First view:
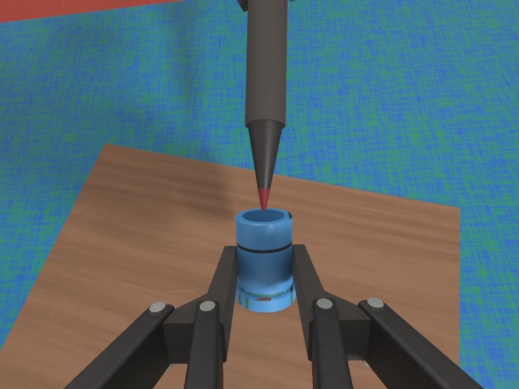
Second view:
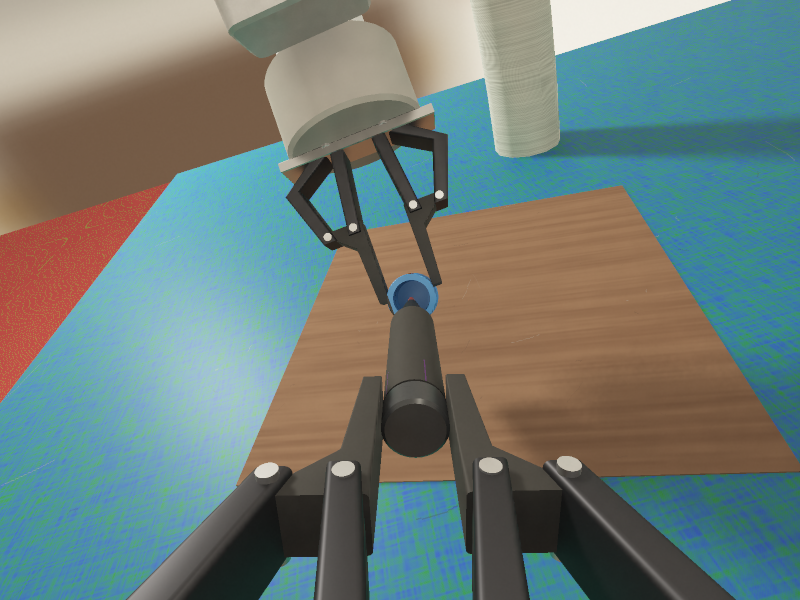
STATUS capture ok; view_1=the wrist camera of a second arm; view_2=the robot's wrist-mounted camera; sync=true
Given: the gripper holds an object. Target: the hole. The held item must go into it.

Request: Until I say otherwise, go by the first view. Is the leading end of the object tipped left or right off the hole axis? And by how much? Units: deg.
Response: Left, 3°
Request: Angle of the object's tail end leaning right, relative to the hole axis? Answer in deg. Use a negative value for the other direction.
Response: 3
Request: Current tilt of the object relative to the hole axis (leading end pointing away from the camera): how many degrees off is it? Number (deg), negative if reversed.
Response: -17
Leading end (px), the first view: (263, 210)
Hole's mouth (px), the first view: (263, 215)
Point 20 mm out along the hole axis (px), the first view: (262, 170)
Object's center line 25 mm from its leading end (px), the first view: (264, 155)
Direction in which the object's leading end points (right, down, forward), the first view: [-0.02, 1.00, -0.07]
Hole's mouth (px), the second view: (411, 298)
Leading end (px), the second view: (411, 298)
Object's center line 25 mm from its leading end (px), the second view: (411, 315)
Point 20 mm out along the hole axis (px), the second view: (409, 299)
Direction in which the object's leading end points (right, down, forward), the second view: [0.01, -0.31, 0.95]
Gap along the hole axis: 2.1 mm
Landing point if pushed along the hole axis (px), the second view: (411, 298)
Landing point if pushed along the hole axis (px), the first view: (263, 215)
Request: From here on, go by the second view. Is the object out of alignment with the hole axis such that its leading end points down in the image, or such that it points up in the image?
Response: Up
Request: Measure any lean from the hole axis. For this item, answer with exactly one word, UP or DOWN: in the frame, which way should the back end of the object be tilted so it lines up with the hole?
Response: UP
